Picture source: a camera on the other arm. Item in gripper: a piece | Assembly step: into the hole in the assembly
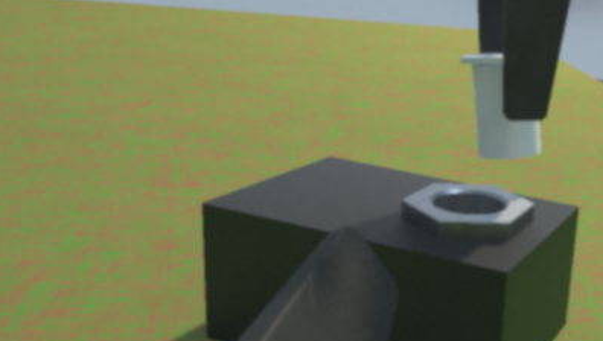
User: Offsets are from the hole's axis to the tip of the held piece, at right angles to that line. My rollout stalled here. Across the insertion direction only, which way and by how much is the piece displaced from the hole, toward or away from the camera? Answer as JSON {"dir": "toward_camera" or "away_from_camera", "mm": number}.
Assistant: {"dir": "away_from_camera", "mm": 19.3}
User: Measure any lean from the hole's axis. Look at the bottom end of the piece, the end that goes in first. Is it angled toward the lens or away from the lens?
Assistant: toward
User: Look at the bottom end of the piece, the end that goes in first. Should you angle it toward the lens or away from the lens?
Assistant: away
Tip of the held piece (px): [509, 153]
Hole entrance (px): [469, 201]
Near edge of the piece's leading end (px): [509, 159]
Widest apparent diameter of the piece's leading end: 62 px
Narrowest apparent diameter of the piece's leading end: 10 px
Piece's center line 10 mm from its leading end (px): [507, 122]
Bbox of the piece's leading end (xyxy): [478, 148, 540, 159]
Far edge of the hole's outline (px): [471, 190]
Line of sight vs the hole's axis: 71.3°
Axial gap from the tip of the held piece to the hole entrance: 10.8 mm
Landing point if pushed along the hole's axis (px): [507, 185]
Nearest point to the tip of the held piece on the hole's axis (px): [472, 167]
